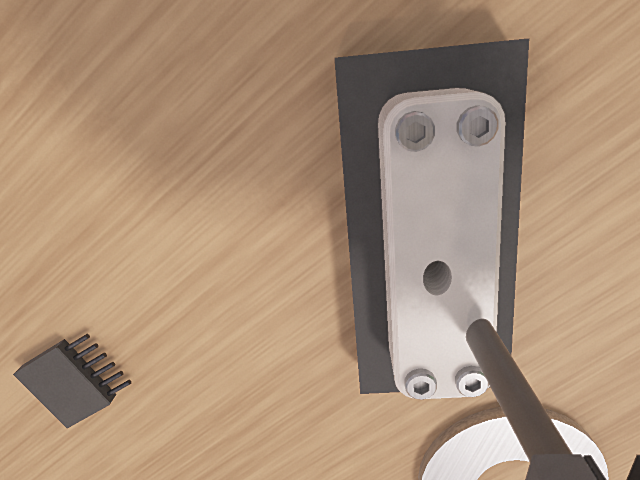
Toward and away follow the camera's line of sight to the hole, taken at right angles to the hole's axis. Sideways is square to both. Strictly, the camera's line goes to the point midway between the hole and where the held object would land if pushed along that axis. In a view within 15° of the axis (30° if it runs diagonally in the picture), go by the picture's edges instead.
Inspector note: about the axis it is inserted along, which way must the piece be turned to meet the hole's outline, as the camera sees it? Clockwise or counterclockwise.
counterclockwise
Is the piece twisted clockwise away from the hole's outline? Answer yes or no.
Yes
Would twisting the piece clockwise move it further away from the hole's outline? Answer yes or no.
Yes
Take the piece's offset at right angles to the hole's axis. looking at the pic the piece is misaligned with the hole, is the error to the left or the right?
to the right
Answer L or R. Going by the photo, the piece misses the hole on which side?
R
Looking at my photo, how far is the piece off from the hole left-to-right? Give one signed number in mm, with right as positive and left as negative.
+2.7 mm
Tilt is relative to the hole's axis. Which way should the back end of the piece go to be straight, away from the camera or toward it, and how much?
Toward the camera, 8 degrees.
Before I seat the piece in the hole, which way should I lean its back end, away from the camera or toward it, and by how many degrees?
Toward the camera, by 8 degrees.
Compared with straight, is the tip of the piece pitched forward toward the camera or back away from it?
The tip is pitched forward toward the camera.
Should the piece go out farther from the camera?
No
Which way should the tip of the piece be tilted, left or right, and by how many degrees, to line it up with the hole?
Right, 2 degrees
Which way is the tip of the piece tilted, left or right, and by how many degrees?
Left, 2 degrees
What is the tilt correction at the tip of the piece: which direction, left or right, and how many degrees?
Right, 2°
